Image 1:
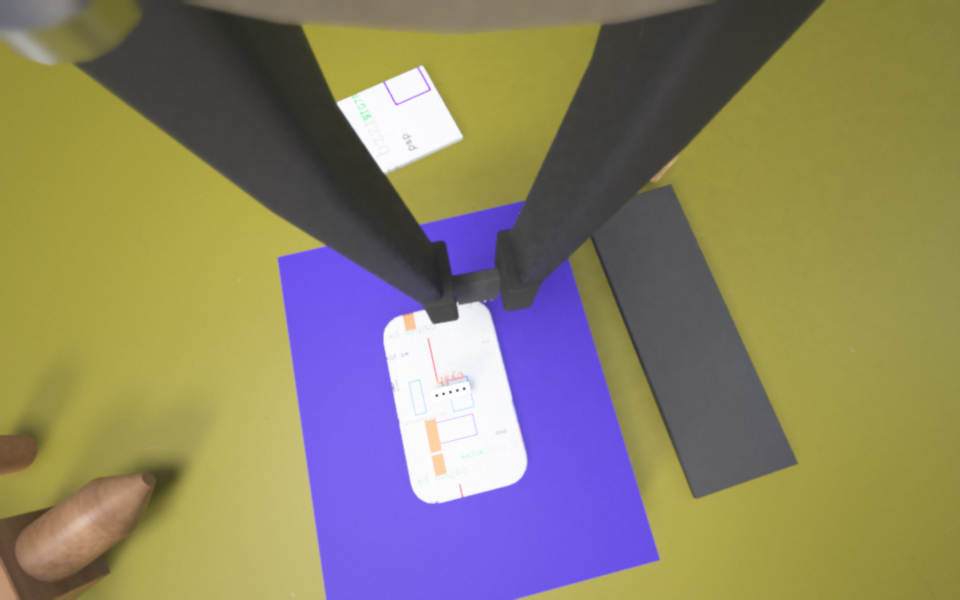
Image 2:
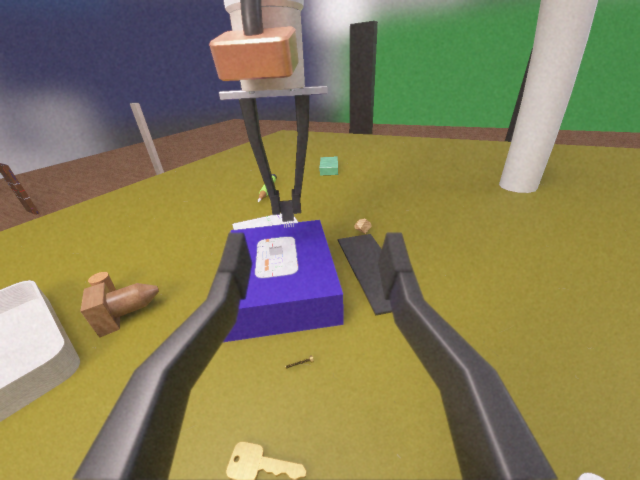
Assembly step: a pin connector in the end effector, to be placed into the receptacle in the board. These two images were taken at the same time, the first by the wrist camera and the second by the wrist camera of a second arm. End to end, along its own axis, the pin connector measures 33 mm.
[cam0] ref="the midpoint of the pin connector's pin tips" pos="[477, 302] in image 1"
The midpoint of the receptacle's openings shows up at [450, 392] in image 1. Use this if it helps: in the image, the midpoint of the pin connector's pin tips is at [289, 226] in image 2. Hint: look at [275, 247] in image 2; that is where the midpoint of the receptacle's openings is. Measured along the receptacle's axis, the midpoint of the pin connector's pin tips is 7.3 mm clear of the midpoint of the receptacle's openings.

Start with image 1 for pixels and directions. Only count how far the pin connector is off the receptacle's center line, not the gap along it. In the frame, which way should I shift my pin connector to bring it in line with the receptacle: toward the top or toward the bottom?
bottom
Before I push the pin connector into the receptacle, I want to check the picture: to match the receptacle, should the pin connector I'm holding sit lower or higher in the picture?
lower
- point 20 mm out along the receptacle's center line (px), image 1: [445, 390]
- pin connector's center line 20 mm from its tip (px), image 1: [477, 288]
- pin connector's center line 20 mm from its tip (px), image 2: [287, 211]
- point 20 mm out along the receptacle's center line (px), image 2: [272, 231]
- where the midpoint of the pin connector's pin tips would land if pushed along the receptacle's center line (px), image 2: [289, 232]
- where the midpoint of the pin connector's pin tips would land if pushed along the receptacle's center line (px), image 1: [477, 306]
